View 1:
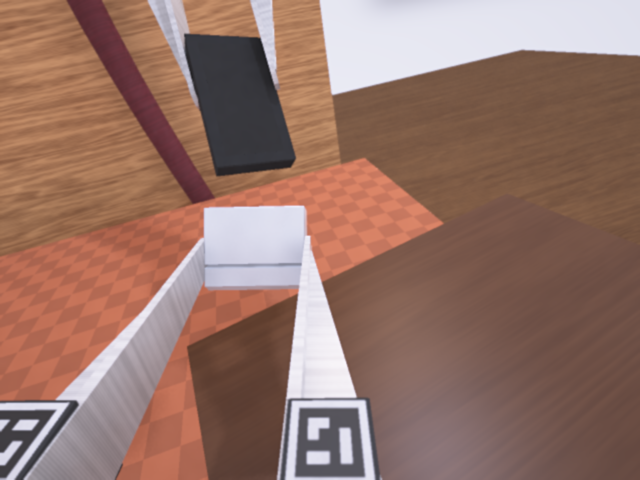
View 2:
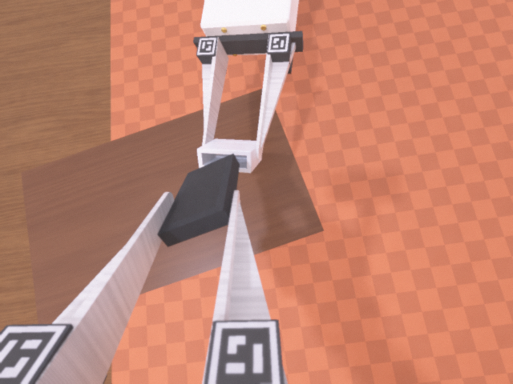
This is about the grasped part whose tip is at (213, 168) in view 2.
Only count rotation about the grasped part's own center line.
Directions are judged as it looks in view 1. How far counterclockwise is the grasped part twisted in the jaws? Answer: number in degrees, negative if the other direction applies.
-23

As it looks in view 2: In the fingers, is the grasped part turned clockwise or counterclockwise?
Counterclockwise
